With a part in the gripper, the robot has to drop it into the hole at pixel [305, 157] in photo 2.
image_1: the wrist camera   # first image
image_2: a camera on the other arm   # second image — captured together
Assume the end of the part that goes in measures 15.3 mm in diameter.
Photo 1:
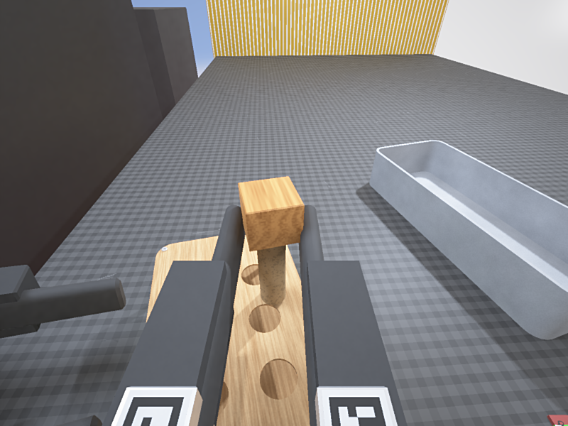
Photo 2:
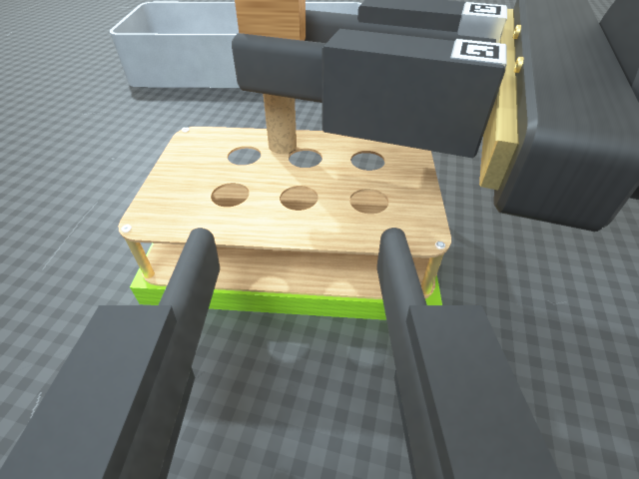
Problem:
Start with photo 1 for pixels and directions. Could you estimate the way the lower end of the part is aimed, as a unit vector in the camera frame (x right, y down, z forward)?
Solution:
[0.00, 0.79, 0.61]
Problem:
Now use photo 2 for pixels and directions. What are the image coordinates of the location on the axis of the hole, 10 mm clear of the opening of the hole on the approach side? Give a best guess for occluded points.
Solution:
x=305, y=141
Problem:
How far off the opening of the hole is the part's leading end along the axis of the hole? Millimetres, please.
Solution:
1.9 mm
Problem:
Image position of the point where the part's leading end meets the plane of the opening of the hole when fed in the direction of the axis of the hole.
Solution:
x=282, y=148
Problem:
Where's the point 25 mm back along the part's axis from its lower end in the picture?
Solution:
x=279, y=101
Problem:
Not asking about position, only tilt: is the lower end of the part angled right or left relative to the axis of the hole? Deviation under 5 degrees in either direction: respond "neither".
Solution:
neither
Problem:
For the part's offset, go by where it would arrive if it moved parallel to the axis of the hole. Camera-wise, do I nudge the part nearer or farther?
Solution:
nearer
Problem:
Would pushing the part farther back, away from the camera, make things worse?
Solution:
Yes
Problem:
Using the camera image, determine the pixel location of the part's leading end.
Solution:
x=282, y=145
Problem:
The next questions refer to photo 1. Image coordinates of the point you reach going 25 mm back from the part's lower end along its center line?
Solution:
x=272, y=266
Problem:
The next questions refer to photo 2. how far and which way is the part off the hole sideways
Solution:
11.9 mm left
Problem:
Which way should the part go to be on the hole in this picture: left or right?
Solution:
right
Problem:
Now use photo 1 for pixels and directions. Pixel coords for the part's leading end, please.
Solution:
x=273, y=294
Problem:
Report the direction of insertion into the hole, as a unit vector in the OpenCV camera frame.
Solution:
[0.00, 0.80, 0.61]
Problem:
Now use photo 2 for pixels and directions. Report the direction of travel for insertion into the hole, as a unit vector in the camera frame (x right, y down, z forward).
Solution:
[0.01, 0.70, 0.72]
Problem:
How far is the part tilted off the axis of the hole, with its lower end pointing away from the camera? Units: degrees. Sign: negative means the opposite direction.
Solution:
0
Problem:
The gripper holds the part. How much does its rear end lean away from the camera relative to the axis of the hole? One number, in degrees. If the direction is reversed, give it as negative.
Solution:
0
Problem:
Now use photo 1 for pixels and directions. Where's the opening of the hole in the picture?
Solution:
x=264, y=317
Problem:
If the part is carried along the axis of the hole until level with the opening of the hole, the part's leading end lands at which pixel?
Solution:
x=273, y=295
